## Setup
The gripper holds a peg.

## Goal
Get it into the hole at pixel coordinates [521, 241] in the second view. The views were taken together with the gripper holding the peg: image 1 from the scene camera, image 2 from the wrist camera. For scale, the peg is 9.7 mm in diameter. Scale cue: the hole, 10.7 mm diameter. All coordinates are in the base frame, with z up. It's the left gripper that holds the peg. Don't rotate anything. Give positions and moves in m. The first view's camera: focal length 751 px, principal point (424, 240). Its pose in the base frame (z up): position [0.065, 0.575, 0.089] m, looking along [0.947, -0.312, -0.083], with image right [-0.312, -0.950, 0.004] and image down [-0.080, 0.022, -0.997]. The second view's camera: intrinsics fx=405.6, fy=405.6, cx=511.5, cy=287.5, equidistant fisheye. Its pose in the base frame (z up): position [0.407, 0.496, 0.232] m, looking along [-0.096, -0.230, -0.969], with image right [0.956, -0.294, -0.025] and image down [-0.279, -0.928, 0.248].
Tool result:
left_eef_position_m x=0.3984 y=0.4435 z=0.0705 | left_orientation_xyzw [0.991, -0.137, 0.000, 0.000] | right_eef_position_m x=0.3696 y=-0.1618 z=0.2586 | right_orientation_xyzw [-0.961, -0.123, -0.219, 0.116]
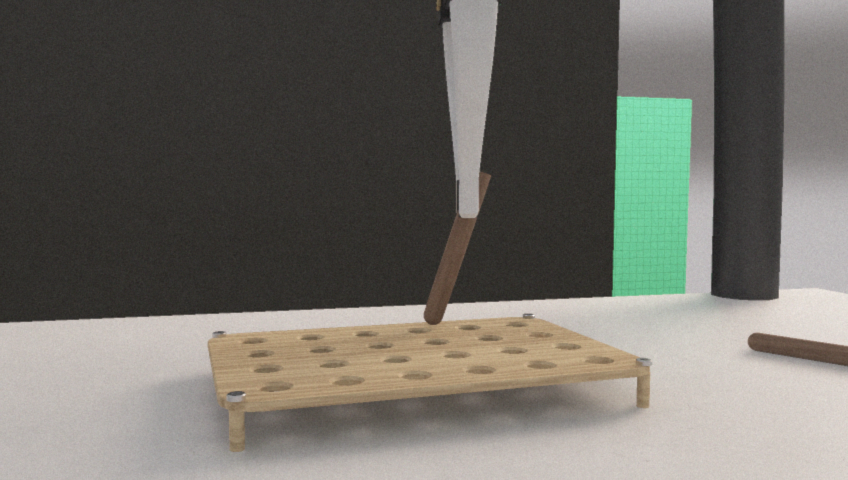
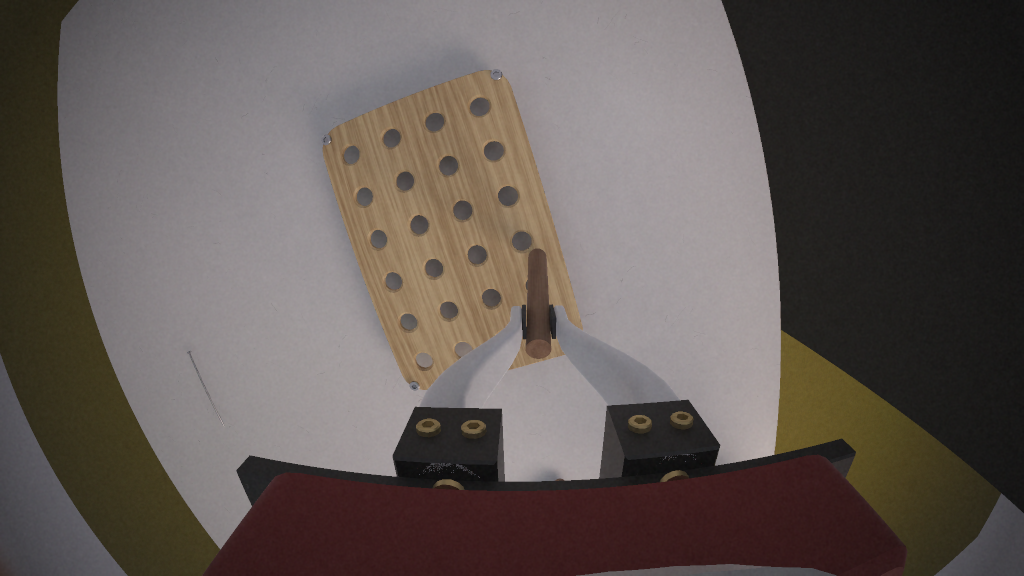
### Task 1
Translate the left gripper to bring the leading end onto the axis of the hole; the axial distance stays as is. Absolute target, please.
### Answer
x=0.3922 y=0.4518 z=0.0705
